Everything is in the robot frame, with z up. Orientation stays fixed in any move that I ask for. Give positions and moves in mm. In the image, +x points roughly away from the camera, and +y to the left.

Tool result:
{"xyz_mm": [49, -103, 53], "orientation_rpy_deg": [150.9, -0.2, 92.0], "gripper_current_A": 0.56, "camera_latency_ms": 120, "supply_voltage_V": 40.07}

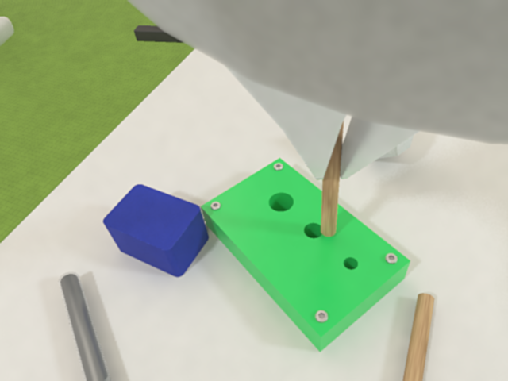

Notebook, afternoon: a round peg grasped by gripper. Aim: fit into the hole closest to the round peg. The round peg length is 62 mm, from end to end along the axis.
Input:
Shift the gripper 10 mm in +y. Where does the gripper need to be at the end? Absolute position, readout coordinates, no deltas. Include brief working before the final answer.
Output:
Now at [49, -103, 53]
Move by [0, 10, 0]
x: 49 + 0 = 49
y: -103 + 10 = -93
z: 53 + 0 = 53
=> [49, -93, 53]
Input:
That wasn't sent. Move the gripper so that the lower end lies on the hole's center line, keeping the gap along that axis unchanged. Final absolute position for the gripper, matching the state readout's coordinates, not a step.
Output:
[51, -97, 53]
